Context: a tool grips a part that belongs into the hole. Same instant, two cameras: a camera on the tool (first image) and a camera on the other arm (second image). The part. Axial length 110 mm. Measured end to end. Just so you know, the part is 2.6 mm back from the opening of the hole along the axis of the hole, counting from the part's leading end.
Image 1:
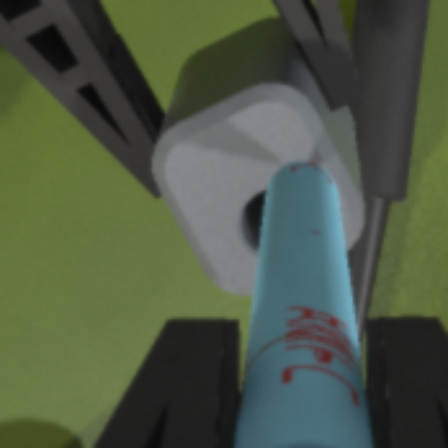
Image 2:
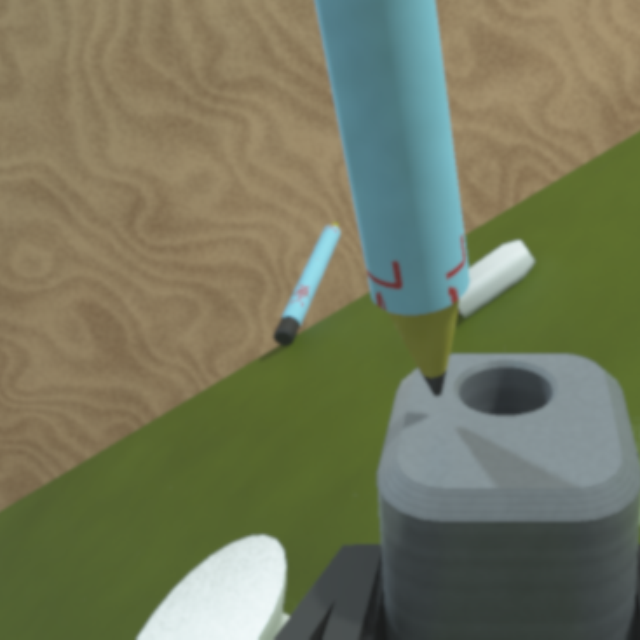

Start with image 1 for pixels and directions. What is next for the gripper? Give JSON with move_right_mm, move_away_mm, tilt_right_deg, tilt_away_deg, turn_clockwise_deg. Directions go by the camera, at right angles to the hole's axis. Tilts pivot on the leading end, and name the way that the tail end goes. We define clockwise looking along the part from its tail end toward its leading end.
{"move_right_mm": -3.4, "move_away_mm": 8.3, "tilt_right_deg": 0, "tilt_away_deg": 10, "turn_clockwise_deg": 0}
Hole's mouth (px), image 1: (276, 224)
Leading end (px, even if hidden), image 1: (301, 176)
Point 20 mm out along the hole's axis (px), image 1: (273, 292)
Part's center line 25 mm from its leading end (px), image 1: (302, 219)
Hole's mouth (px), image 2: (505, 386)
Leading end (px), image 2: (437, 393)
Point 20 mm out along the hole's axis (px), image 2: (505, 213)
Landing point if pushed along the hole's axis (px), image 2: (438, 415)
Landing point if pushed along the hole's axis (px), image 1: (301, 168)

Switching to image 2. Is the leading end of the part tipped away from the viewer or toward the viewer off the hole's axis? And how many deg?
9 degrees away

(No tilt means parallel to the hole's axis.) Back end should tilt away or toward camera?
away
